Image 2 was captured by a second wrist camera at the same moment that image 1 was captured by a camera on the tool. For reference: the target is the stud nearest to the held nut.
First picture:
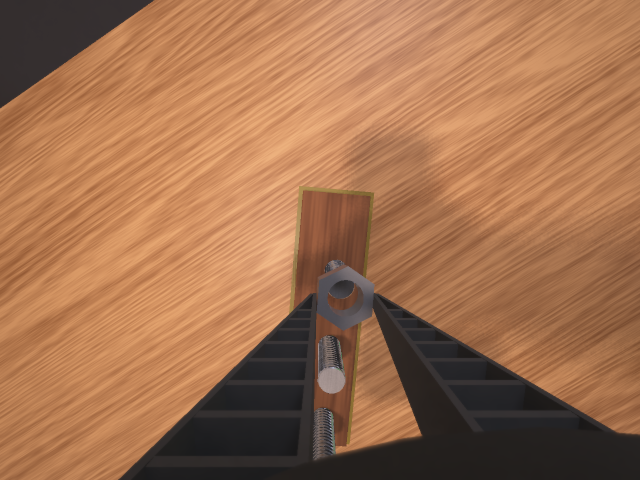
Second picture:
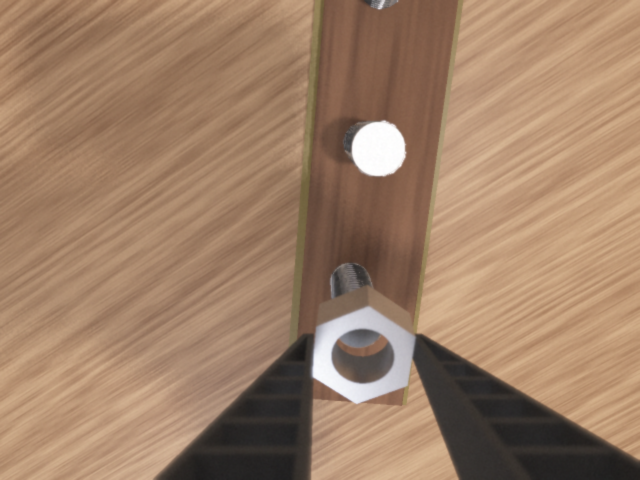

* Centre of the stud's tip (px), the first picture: (340, 285)
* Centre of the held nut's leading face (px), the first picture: (341, 293)
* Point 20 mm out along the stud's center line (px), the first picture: (343, 295)
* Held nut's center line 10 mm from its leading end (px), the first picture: (344, 297)
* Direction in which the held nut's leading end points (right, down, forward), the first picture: [-0.06, 0.02, 1.00]
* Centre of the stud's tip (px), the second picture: (358, 325)
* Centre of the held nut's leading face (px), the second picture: (361, 331)
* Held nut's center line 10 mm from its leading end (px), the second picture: (362, 349)
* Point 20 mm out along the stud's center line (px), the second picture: (364, 355)
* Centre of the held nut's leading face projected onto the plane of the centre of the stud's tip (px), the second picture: (359, 319)
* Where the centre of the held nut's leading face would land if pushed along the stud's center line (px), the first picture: (340, 289)
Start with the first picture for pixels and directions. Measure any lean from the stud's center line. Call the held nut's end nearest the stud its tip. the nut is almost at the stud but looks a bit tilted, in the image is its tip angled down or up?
its tip is angled down.
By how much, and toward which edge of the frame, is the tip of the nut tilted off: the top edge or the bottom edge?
5.4° toward the bottom edge
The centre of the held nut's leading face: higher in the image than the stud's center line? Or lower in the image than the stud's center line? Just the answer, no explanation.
Lower
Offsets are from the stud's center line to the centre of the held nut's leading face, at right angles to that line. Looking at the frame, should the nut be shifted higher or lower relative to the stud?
Higher
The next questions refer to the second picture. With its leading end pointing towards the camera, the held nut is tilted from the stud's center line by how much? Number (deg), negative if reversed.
4.6
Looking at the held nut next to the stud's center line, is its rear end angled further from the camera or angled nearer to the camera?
Further
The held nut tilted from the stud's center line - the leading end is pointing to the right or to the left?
Right
